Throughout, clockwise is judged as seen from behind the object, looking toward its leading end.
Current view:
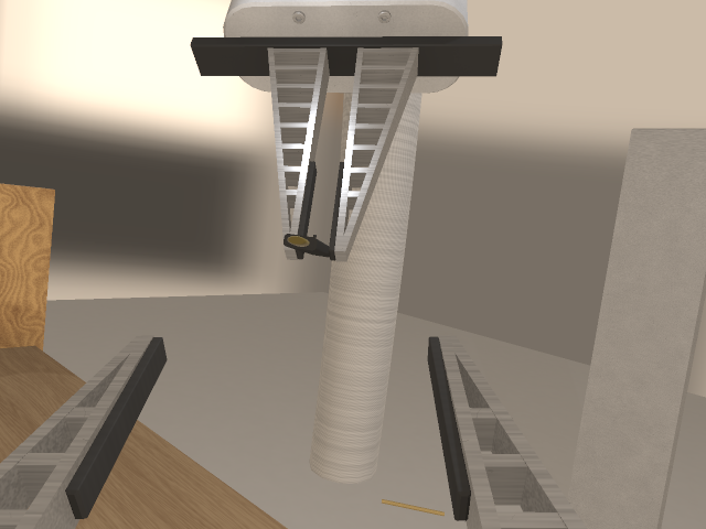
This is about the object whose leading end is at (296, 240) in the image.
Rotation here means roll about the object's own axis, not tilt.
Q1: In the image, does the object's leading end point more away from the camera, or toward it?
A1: Toward
